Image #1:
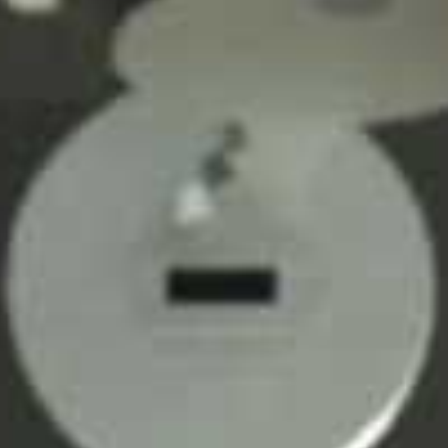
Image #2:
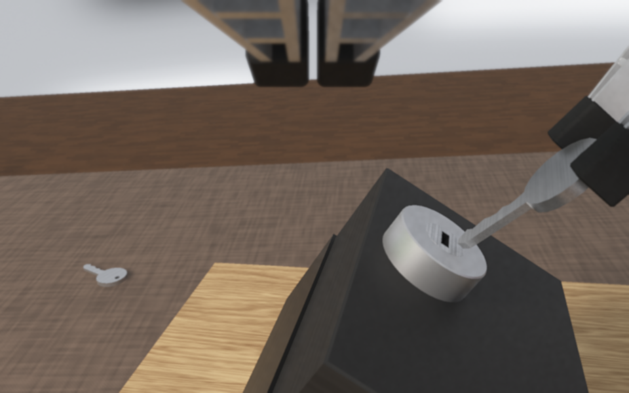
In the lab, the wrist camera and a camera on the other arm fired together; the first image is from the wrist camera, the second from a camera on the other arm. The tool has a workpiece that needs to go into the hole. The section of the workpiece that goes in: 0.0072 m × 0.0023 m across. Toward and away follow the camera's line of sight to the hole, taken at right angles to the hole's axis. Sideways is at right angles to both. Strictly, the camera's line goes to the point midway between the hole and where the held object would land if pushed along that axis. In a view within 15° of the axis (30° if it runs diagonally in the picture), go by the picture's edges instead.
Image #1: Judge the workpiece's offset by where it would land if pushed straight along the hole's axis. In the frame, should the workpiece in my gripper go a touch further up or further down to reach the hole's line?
down

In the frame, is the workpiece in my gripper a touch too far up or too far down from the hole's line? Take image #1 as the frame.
up

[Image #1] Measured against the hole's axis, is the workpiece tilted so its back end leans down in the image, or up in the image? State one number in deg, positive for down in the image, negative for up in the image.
-12
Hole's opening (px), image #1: [222, 286]
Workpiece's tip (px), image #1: [222, 221]
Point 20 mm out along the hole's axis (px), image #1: [236, 264]
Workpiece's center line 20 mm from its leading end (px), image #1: [277, 116]
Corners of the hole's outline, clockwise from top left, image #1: [166, 267], [278, 267], [278, 305], [166, 305]
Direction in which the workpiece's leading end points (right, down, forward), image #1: [-0.20, 0.19, 0.96]
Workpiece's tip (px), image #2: [460, 243]
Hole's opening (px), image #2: [445, 239]
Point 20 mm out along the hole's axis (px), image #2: [489, 186]
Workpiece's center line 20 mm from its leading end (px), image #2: [518, 205]
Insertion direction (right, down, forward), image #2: [-0.50, 0.74, 0.46]
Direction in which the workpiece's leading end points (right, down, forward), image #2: [-0.64, 0.55, 0.54]
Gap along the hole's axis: 1 mm
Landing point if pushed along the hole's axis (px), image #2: [457, 247]
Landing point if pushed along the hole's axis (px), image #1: [222, 223]
